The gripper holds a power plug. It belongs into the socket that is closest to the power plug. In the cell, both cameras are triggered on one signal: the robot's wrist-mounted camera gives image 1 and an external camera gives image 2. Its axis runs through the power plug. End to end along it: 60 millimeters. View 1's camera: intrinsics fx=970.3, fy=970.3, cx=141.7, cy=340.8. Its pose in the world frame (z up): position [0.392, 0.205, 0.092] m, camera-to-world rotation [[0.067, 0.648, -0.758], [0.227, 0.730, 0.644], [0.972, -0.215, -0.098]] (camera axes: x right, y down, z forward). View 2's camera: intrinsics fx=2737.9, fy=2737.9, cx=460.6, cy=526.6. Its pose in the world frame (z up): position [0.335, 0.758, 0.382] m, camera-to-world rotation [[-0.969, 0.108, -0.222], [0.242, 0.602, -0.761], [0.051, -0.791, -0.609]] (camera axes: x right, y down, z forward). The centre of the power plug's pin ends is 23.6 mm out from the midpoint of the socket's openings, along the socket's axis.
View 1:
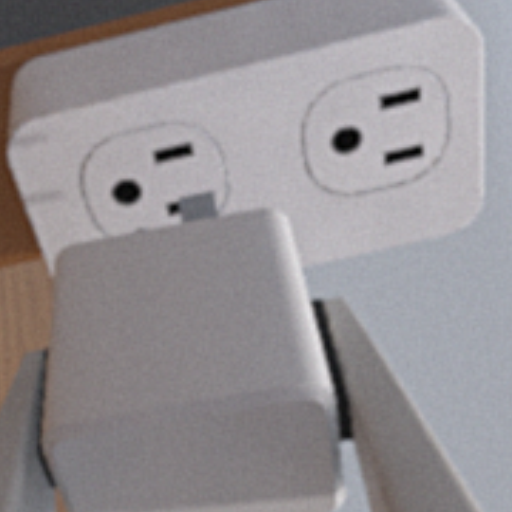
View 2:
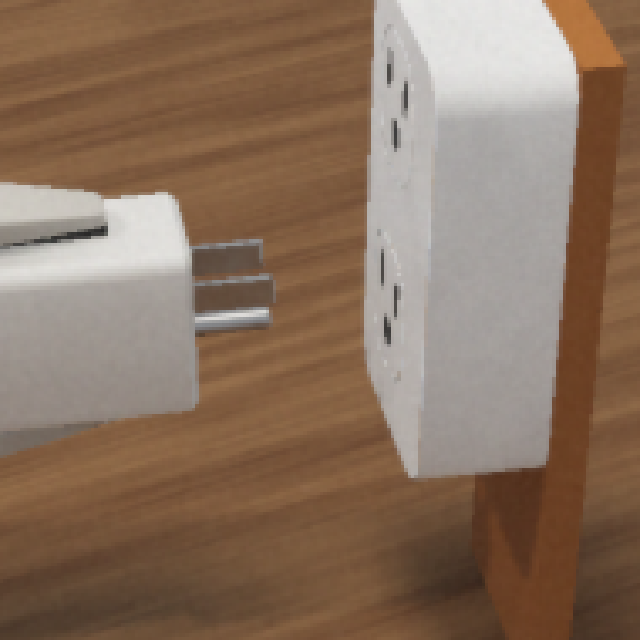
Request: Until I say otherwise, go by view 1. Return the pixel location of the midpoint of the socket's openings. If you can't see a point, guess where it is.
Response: [154, 186]

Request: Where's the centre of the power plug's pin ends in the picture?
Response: [174, 231]

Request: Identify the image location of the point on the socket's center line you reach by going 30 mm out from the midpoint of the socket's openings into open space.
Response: [167, 274]

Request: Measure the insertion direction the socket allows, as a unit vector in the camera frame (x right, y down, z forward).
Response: [-0.07, -0.65, 0.76]

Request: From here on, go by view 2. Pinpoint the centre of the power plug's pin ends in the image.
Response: [268, 292]

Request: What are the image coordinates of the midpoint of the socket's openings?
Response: [388, 305]

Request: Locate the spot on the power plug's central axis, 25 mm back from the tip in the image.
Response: [143, 306]

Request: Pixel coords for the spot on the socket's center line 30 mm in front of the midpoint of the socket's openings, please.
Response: [240, 319]

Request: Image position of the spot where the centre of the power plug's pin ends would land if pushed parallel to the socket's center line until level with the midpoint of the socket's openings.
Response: [384, 282]

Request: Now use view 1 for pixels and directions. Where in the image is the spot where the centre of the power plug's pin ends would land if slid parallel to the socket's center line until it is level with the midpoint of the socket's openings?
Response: [163, 164]

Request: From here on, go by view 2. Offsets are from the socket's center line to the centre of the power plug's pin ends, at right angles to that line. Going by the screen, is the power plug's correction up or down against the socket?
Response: The correction is down on the screen.

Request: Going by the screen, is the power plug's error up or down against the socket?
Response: The error is up on the screen.

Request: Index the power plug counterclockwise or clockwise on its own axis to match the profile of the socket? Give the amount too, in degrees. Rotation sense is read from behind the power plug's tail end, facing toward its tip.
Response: Counterclockwise, 1°

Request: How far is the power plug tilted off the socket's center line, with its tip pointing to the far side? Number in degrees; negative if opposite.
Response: -2

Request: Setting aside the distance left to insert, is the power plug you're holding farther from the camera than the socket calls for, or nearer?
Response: Farther

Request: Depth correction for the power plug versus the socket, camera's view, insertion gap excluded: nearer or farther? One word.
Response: nearer

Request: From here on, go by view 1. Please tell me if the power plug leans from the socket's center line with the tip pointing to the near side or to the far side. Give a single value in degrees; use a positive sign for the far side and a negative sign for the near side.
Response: 1

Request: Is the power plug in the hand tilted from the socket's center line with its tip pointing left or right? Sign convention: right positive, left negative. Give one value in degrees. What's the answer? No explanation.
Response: 2

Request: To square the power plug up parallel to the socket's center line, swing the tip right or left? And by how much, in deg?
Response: Left, 2°
